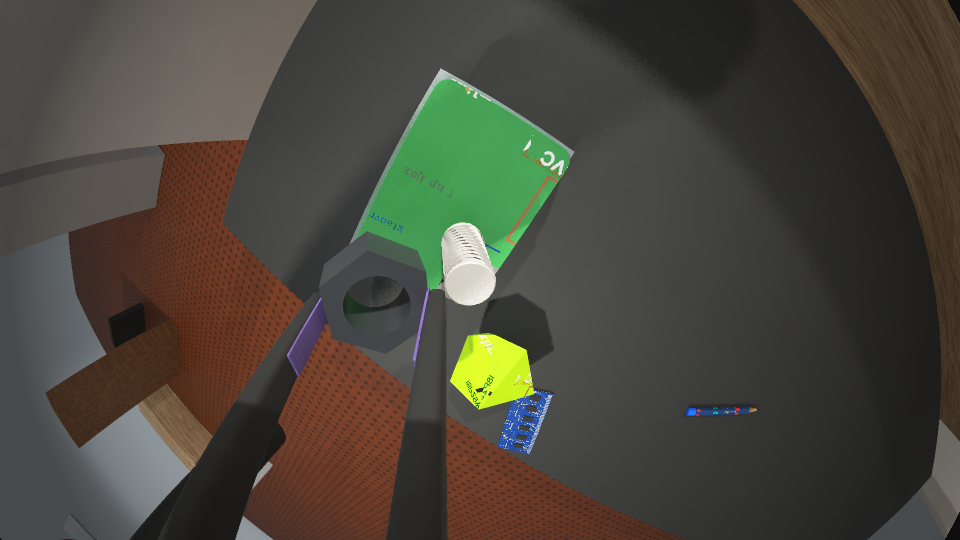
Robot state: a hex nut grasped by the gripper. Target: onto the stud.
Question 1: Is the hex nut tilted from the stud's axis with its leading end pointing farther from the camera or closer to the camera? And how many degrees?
4° farther
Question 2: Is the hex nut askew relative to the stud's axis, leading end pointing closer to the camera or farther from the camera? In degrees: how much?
4° farther
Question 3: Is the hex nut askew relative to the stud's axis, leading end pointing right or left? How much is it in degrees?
11° left
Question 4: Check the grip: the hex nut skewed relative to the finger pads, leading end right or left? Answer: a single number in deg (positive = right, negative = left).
-18
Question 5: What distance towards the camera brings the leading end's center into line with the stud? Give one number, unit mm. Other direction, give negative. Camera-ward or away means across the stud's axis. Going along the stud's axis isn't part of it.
-4.7
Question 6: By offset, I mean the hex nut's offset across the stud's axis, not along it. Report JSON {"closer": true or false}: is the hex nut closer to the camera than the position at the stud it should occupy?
{"closer": true}
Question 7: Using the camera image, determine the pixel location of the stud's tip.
(470, 285)
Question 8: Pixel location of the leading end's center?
(374, 281)
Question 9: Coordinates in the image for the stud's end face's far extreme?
(468, 305)
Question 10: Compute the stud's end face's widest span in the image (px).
49
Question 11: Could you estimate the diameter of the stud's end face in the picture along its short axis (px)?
41
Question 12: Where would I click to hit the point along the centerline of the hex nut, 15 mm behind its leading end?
(376, 299)
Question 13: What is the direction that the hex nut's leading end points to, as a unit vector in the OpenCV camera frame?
[-0.29, -0.42, 0.86]
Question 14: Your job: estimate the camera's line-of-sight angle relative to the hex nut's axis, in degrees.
27
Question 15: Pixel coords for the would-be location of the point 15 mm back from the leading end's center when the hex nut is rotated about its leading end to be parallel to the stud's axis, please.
(368, 301)
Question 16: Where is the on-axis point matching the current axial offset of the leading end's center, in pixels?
(472, 294)
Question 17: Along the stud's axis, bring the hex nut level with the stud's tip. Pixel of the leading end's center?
(377, 271)
